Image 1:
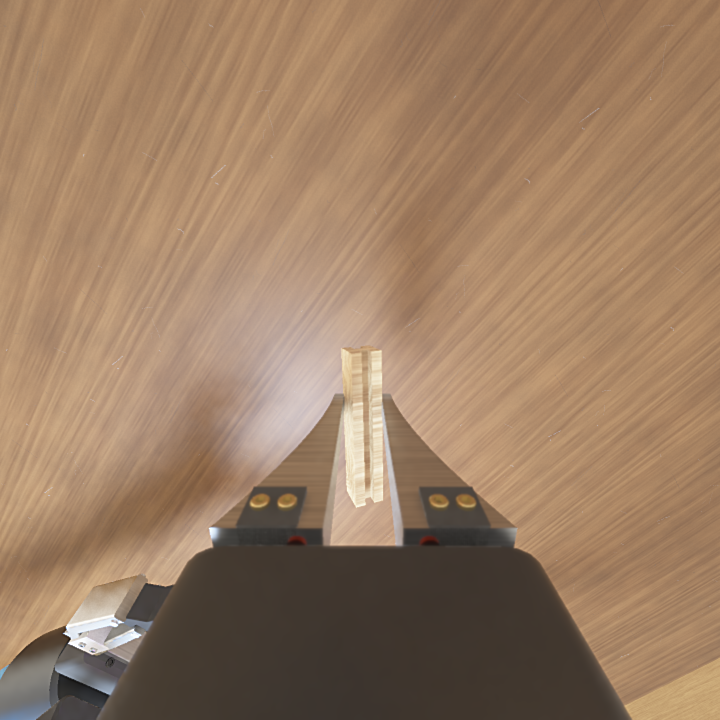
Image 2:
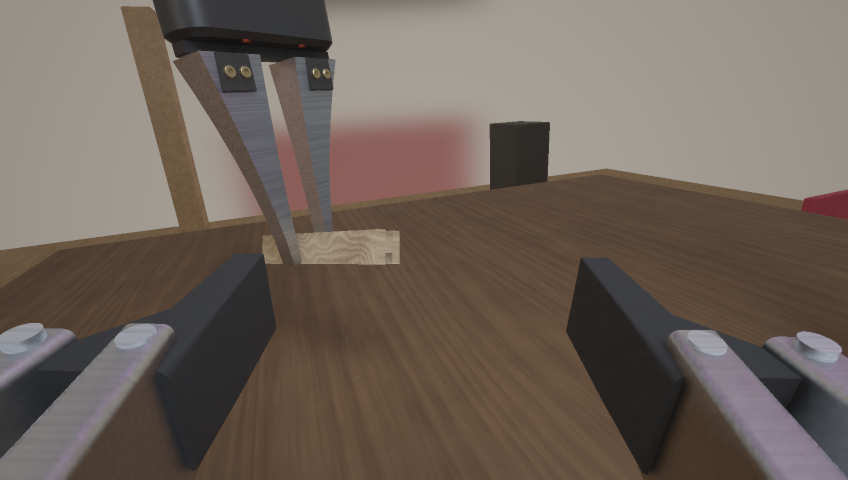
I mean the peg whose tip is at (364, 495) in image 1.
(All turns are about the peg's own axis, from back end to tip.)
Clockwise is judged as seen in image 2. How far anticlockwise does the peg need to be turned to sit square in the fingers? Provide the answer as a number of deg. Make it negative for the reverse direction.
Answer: 21

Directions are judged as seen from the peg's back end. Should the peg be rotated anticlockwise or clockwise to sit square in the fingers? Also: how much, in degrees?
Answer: clockwise, 21°

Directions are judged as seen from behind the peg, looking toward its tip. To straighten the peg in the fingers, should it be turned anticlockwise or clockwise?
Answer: clockwise
